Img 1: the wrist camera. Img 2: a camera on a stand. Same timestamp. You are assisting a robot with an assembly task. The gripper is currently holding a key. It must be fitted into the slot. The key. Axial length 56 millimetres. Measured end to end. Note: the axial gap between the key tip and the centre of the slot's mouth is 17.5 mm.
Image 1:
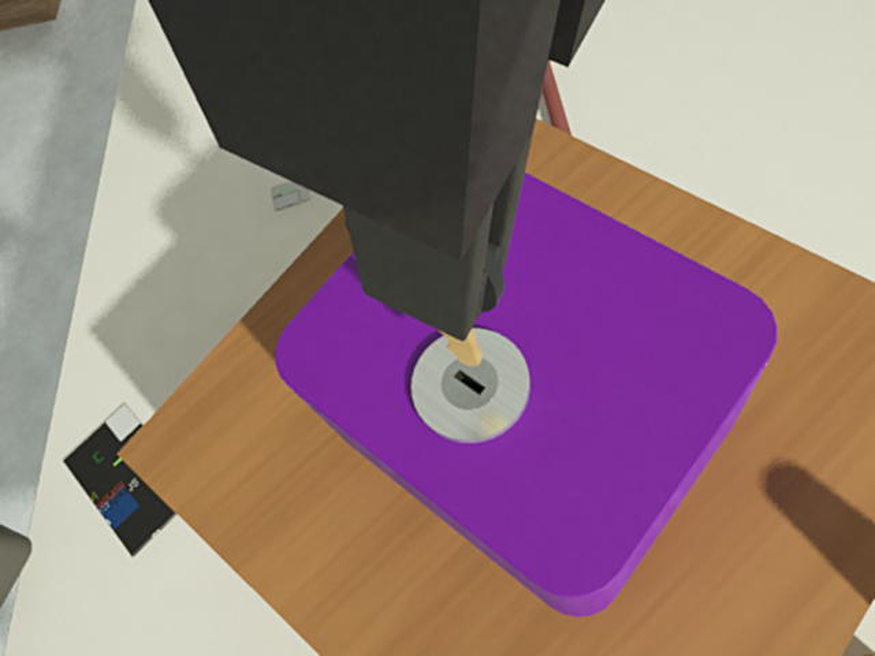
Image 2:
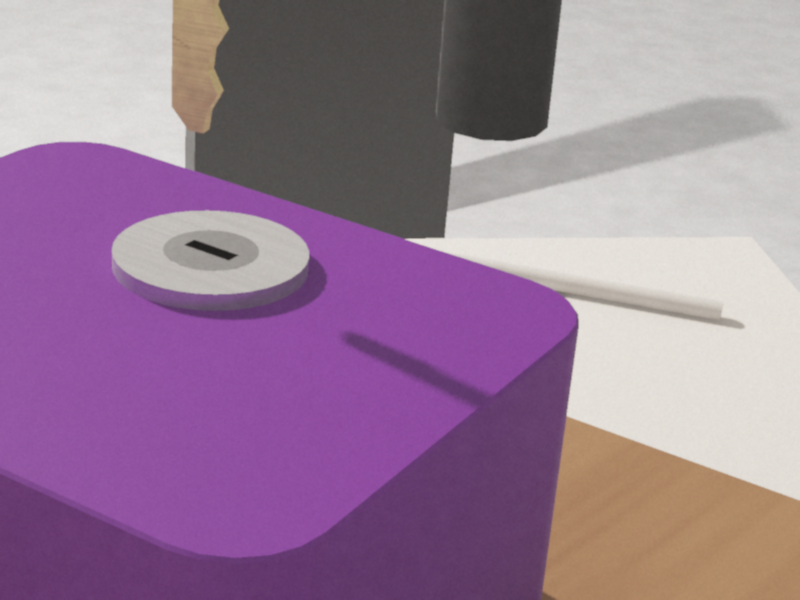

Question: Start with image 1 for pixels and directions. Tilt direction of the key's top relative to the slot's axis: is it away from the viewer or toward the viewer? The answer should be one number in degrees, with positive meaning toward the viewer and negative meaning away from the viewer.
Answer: 0
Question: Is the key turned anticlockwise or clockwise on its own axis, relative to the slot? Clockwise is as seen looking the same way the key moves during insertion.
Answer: Anticlockwise
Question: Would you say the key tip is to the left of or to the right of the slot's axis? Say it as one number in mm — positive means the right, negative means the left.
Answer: 1.3
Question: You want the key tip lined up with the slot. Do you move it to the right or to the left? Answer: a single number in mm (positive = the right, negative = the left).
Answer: -1.3
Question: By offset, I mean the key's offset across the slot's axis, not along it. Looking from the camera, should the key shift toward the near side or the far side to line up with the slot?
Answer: Far side
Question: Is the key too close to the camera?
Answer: Yes.
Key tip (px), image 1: [466, 360]
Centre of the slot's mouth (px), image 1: [469, 382]
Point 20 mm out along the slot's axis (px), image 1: [455, 348]
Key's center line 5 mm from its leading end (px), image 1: [462, 350]
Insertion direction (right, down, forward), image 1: [0.19, 0.42, 0.89]
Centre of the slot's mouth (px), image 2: [211, 250]
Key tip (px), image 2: [198, 129]
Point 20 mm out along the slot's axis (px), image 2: [214, 117]
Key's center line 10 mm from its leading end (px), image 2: [200, 60]
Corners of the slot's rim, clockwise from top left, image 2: [183, 245], [194, 239], [238, 255], [228, 260]
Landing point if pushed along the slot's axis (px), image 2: [196, 244]
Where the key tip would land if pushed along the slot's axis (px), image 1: [478, 389]
